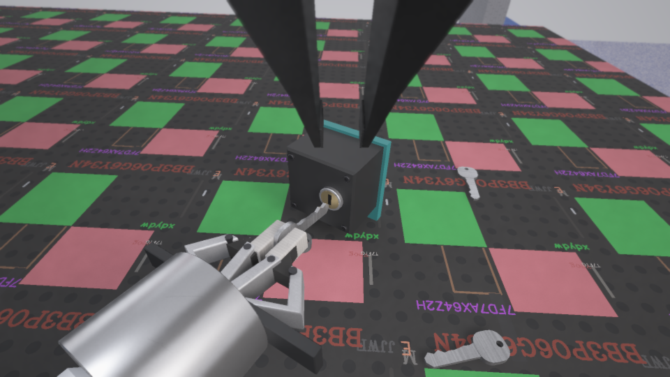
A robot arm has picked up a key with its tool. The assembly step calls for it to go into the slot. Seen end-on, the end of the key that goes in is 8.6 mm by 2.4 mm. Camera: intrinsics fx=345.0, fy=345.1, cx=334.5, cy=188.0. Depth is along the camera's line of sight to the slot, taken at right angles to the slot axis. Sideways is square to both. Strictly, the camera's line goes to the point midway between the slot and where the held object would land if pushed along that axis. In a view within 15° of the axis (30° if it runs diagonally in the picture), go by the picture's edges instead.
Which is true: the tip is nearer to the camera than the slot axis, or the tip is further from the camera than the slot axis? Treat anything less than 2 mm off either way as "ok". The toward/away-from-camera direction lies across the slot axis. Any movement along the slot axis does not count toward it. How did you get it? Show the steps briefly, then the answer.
Tip at (327, 205), slot at (329, 199)
Gap along the axis ≈ 2.1 mm
Pushed straight in, it lands at (329, 203)
Its miss has a component of 3.2 px further from the camera
Scale that way ≈ 0.94 px/mm
Offset = 3.2 / 0.94 = 3.4 mm
Answer: further

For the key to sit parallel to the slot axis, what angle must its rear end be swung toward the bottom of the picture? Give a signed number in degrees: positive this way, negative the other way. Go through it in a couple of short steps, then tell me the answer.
Tip at (327, 205)
20 mm back along its center line: (308, 220)
If it were straight, that would be at (310, 222)
The difference has a component of 2.5 px toward the top of the picture
At about 1.54 px/mm, that's 2.5 / 1.54 = 1.6 mm
Its rear end leans asin(1.6 / 20) = 5° that way, so its tip points toward the bottom of the picture
Answer: 5

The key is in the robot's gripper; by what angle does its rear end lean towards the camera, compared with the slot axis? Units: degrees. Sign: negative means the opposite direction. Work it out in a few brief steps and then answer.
If it were straight, the key would be seen about 51° from end-on
It's seen about 51° from end-on
Its rear end leans 51 - 51 = 0°
Answer: 0
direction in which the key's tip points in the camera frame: [0.60, -0.45, 0.66]
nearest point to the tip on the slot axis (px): (328, 201)
